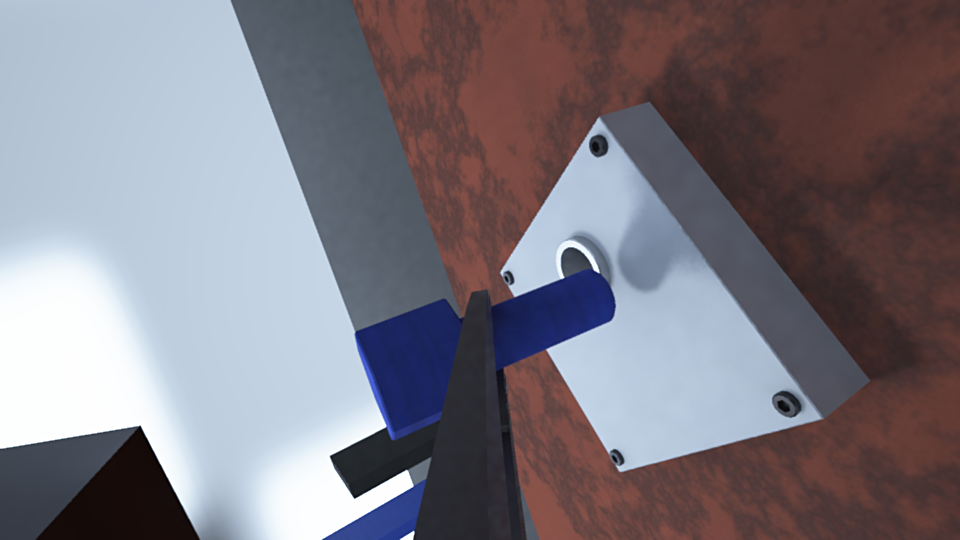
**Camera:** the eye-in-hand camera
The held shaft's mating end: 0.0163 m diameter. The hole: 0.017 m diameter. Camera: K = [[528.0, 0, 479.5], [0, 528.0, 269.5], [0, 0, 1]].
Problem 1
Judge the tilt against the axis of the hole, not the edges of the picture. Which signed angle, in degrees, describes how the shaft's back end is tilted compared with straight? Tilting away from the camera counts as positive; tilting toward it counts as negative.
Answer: +8°
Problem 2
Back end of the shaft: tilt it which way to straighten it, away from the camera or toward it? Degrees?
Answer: Toward the camera, 8°
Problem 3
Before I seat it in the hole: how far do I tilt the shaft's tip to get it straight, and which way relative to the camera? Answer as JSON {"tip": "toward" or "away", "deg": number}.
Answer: {"tip": "away", "deg": 8}
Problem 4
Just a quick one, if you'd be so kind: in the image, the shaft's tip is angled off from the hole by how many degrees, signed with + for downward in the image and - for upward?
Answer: +3°
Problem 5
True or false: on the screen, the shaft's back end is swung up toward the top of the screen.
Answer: True
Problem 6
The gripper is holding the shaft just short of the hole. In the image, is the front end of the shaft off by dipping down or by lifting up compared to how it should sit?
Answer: down
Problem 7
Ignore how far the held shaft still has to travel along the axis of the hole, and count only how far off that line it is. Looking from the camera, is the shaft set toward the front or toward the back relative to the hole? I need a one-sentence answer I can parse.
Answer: It is set toward the front.
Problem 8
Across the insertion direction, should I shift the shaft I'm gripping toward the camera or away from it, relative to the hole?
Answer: I should shift it away from the camera.
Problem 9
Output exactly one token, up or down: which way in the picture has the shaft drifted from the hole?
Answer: down
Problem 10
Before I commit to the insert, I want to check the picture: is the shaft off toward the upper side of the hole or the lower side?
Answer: It's off toward the lower side in the picture.
